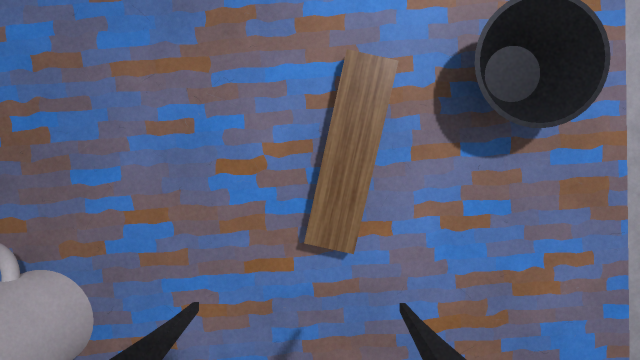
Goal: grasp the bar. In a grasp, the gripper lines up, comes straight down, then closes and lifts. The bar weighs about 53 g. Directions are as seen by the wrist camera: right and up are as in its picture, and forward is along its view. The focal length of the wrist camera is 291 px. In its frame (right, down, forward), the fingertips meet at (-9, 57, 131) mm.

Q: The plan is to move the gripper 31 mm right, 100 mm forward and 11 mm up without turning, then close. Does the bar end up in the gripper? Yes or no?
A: Yes

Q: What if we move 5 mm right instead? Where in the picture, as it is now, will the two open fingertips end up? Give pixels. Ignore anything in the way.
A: (209, 306) and (410, 306)

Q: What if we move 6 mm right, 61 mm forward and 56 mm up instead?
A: (246, 180) and (383, 180)
